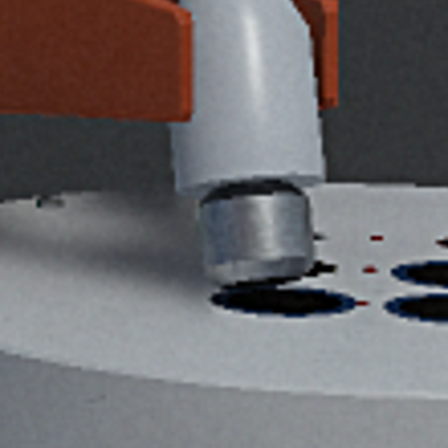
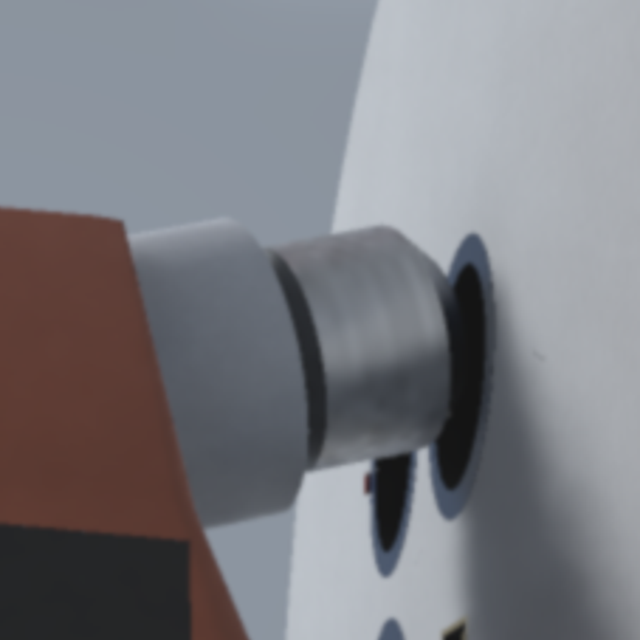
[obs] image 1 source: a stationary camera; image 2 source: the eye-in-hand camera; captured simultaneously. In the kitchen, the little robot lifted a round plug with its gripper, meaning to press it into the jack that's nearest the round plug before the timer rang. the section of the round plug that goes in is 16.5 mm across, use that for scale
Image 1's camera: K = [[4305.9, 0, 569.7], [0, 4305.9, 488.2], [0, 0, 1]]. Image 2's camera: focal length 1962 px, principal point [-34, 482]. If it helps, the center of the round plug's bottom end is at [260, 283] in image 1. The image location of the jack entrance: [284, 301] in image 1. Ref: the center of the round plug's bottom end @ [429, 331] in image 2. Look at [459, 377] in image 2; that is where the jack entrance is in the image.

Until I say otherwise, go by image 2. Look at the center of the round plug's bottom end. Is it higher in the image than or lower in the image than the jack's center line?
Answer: Higher
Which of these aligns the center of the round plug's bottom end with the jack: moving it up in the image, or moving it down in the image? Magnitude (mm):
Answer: 3.2 mm down
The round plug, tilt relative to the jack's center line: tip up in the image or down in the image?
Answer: Up
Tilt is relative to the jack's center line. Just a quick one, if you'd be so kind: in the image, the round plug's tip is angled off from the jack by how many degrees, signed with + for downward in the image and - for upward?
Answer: -14°
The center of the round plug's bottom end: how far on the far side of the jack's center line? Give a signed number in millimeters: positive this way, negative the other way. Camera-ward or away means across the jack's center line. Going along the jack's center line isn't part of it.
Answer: -2.5
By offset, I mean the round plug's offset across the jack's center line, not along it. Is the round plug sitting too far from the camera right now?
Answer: No
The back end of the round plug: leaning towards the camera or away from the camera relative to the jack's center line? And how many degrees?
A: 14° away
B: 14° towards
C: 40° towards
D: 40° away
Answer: B
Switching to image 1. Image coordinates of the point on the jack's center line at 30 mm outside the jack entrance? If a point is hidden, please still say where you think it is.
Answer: [290, 94]
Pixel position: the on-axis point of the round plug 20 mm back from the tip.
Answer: [246, 145]
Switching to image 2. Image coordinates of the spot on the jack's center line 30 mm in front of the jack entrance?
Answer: [53, 350]
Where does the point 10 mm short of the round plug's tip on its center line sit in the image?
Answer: [300, 356]
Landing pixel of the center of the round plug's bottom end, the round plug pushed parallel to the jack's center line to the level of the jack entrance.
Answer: [470, 334]
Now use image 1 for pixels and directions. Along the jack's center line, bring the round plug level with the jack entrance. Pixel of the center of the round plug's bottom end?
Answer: [260, 303]
